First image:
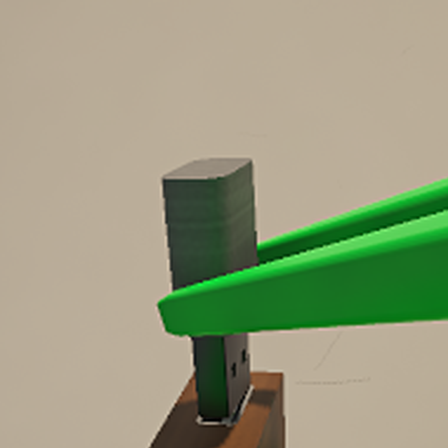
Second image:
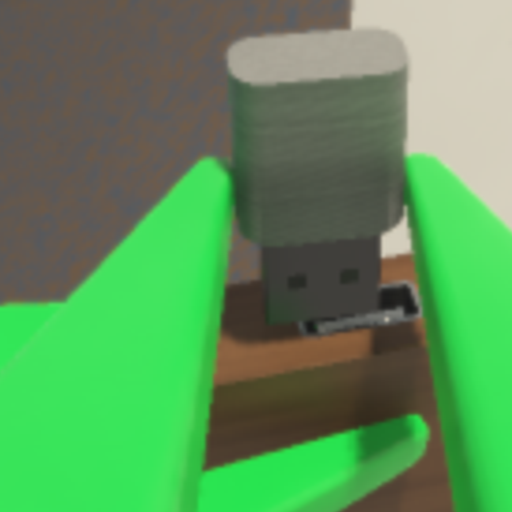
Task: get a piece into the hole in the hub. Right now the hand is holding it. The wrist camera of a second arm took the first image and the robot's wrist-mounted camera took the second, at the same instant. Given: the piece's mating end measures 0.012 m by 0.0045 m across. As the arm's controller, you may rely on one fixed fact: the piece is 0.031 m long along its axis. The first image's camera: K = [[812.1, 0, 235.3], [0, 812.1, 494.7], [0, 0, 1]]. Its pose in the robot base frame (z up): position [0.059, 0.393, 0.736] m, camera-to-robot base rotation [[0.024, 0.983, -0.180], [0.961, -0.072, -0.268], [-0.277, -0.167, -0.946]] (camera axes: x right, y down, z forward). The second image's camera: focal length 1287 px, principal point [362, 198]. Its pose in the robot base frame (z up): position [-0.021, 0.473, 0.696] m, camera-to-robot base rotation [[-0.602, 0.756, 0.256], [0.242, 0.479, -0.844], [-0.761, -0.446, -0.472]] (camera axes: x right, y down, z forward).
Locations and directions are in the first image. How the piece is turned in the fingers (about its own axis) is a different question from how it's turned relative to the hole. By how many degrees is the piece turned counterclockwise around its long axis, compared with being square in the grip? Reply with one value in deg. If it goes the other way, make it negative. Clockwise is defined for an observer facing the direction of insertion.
8

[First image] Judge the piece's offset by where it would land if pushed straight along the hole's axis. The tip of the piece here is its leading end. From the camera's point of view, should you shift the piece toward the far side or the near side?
The far side

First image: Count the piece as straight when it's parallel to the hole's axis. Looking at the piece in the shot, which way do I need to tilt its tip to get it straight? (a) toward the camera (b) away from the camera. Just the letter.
b
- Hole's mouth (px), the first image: [226, 403]
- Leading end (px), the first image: [225, 401]
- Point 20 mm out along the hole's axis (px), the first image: [218, 268]
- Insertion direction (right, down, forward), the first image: [0.05, 0.84, 0.53]
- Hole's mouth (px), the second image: [359, 309]
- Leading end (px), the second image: [320, 306]
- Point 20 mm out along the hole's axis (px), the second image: [354, 163]
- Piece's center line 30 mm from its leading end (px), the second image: [317, 63]
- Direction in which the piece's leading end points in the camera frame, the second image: [-0.01, 0.79, 0.61]
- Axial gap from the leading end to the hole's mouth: 2.6 mm
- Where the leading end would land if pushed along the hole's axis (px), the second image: [321, 323]
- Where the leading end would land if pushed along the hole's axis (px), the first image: [226, 417]

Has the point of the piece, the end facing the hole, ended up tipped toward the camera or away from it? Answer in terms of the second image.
Toward the camera

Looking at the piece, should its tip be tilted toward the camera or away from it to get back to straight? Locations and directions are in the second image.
away
